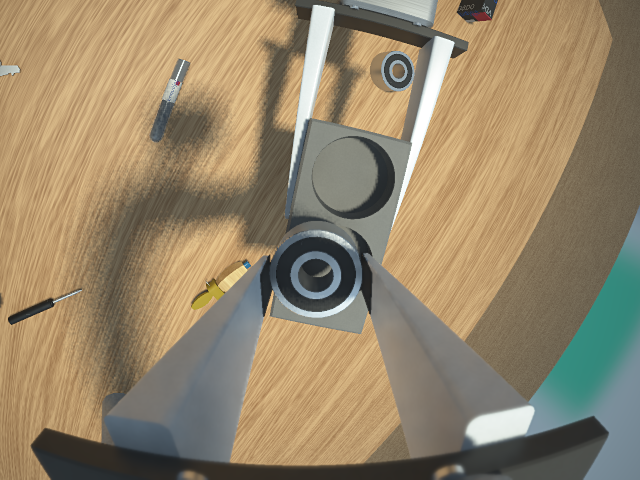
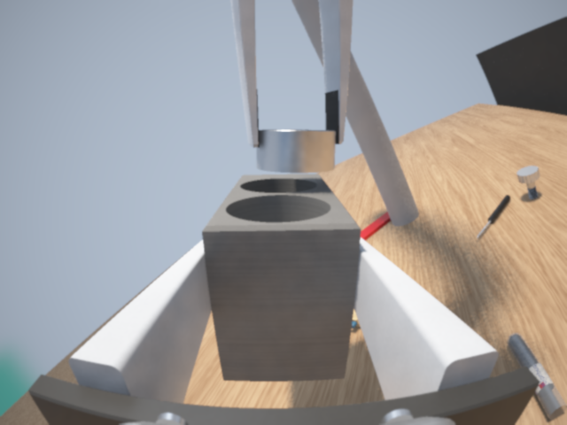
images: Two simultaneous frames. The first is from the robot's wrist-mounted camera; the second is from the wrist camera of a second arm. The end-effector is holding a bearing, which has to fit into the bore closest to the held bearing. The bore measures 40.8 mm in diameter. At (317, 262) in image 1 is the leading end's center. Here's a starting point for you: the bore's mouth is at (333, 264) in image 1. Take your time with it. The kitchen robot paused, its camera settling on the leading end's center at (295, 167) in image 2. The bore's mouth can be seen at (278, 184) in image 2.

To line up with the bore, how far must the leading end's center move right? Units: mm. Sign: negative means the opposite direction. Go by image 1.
7.9

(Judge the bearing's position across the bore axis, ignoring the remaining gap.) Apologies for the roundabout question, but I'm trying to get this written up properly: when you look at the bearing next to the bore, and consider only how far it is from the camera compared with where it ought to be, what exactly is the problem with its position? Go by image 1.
It's too close to the camera

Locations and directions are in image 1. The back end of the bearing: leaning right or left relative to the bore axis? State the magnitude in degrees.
Left, 1°

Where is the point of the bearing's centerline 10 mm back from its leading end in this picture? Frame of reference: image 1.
(316, 268)

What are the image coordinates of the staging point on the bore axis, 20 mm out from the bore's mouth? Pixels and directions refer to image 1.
(334, 277)

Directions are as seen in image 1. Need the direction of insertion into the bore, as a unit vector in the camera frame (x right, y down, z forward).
[0.01, -0.25, 0.97]

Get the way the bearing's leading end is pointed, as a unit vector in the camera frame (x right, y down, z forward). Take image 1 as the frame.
[0.02, -0.25, 0.97]

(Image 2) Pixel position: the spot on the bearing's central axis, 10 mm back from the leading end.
(295, 148)

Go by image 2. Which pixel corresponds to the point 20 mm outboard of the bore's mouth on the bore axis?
(278, 147)

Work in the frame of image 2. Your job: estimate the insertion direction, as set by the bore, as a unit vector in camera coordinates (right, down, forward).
[0.01, 0.96, 0.29]

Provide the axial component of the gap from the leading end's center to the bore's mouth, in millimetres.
9.5 mm

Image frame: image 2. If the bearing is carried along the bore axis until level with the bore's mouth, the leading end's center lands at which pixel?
(295, 185)

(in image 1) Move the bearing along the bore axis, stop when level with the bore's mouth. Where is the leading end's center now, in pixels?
(317, 256)

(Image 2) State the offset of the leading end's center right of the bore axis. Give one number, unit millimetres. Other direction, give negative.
8.9

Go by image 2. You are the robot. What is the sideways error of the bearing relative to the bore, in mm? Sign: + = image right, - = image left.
+8.9 mm
